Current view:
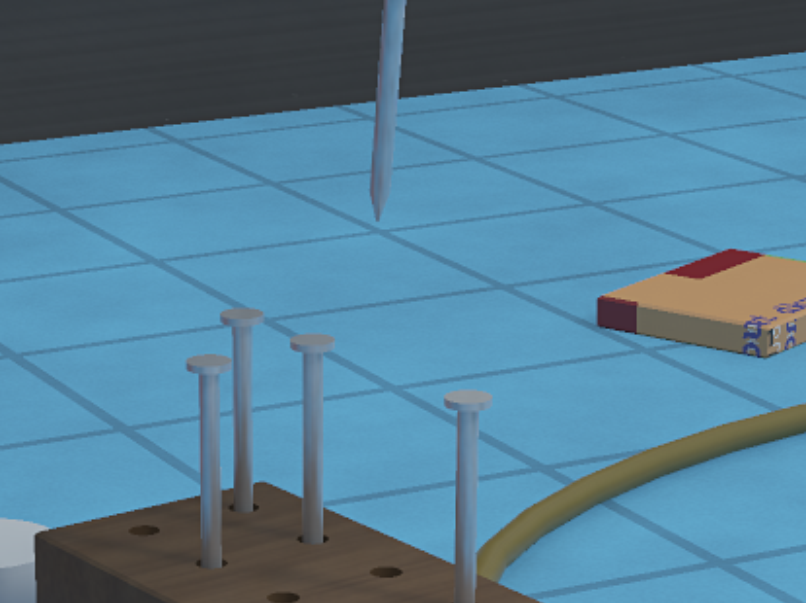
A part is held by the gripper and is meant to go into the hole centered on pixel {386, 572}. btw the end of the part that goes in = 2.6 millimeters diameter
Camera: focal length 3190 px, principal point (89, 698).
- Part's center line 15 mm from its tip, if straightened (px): (378, 101)

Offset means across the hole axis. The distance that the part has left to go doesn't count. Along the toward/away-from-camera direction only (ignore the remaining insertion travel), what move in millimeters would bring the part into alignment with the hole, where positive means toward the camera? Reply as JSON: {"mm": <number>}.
{"mm": 8}

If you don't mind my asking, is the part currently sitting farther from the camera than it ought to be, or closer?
farther

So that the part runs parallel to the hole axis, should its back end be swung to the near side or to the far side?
Far side

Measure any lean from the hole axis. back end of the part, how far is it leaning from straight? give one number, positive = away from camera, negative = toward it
-9°
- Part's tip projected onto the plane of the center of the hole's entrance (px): (375, 552)
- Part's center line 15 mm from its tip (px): (386, 106)
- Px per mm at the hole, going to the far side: 2.6
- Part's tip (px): (377, 220)
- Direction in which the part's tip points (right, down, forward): [-0.03, 0.85, 0.52]

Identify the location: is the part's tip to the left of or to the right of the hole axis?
Left

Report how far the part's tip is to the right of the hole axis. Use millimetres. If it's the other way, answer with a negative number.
-1
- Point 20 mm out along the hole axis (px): (387, 422)
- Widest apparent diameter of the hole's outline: 33 px
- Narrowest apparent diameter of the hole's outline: 11 px
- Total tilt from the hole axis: 10°
